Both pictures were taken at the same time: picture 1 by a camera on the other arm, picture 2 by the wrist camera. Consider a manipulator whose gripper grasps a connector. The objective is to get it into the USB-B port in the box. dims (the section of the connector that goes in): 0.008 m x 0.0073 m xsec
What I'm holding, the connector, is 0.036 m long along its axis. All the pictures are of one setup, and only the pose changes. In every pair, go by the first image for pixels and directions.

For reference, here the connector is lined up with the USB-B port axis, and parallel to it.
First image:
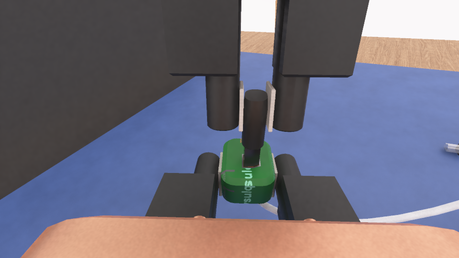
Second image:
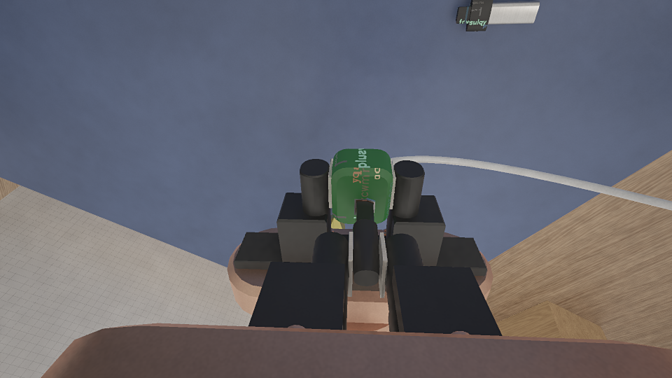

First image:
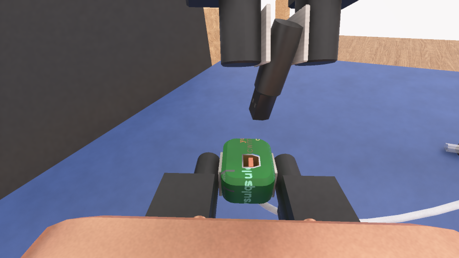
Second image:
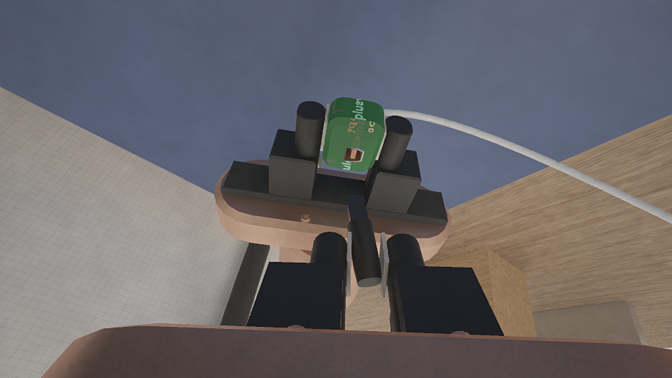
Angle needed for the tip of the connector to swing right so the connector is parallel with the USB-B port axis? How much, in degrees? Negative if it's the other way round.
11
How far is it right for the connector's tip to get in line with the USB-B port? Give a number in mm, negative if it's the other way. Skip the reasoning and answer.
-1.7
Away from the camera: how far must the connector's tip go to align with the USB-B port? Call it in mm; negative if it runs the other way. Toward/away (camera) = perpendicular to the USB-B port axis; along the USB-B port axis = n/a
-0.9

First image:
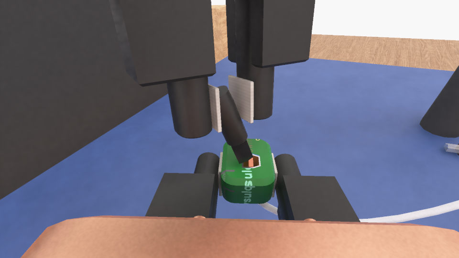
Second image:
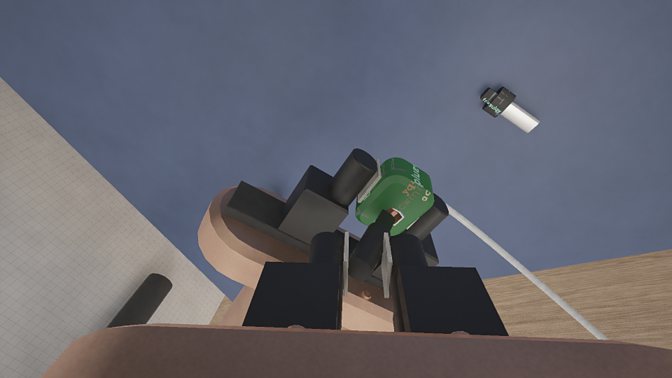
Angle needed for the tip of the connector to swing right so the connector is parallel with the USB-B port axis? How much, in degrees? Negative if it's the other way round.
-20
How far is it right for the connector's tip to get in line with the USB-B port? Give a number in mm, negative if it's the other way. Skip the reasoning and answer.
3.1
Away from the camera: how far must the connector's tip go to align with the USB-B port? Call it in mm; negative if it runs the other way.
0.4
